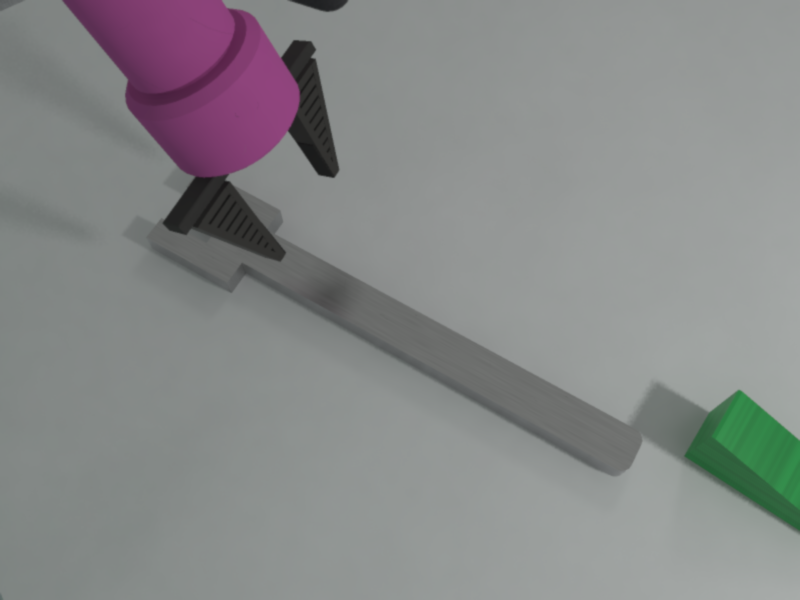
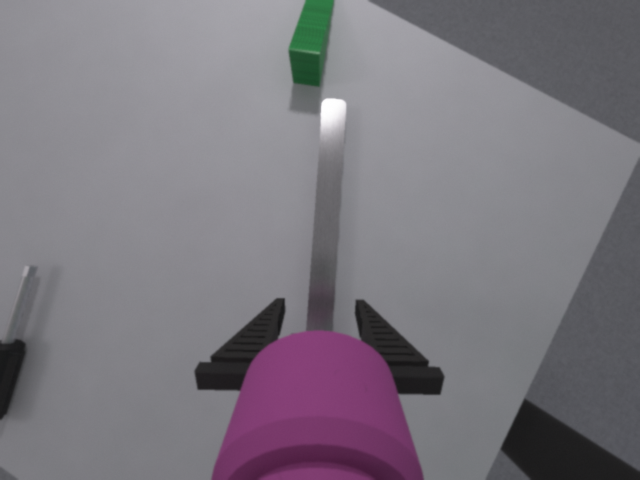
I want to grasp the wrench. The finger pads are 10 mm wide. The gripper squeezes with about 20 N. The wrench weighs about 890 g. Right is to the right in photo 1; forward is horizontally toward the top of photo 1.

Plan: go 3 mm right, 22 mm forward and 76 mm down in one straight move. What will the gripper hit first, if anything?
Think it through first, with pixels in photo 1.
Path of the gripper's tip: (302, 213) to (323, 243)
Height above the table: 86 mm to 10 mm
After 73 mm, a finger hits the wrench at (290, 278).
Answer: The wrench
